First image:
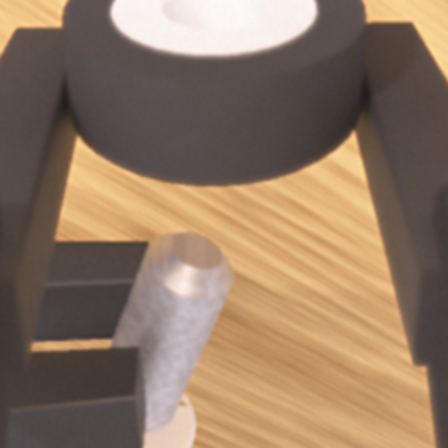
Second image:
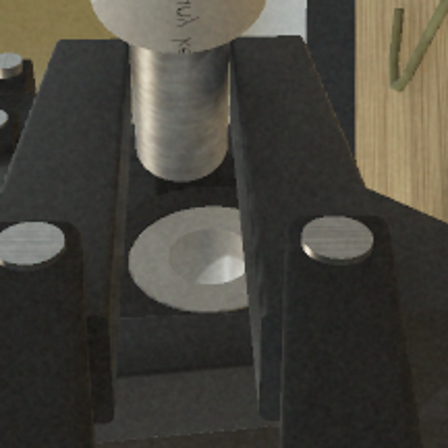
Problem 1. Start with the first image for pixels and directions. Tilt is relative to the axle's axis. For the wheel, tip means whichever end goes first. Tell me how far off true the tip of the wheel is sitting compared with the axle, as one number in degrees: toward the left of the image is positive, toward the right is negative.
-19°

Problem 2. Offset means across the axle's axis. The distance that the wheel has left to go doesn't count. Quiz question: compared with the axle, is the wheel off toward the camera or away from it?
Away from it

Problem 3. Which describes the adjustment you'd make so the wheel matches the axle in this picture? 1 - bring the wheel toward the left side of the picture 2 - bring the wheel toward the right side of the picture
2
